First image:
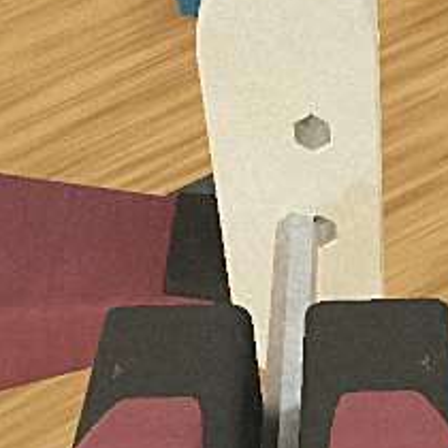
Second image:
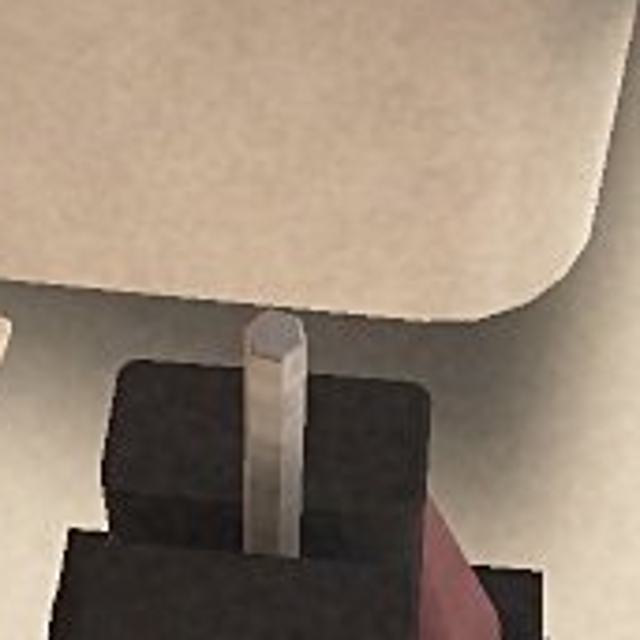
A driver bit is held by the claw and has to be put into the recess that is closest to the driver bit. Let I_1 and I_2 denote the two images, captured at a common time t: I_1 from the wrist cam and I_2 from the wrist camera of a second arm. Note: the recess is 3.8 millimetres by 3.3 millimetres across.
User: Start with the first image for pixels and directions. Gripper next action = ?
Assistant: Roll the driver bit 11° clockwise, as seen from its tail end. Shift the driver bit 0.9 mm to the right and 0.5 mm further from the camera. Then guide it straight in.
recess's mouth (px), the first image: [312, 134]
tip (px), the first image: [297, 228]
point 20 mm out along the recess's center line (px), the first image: [307, 266]
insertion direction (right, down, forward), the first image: [-0.03, -0.72, 0.69]
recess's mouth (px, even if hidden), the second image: [268, 142]
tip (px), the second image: [275, 334]
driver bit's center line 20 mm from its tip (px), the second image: [271, 514]
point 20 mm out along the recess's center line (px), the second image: [265, 362]
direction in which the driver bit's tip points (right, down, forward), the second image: [0.00, -0.71, -0.70]
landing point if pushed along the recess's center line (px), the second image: [279, 157]
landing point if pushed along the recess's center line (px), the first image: [302, 128]
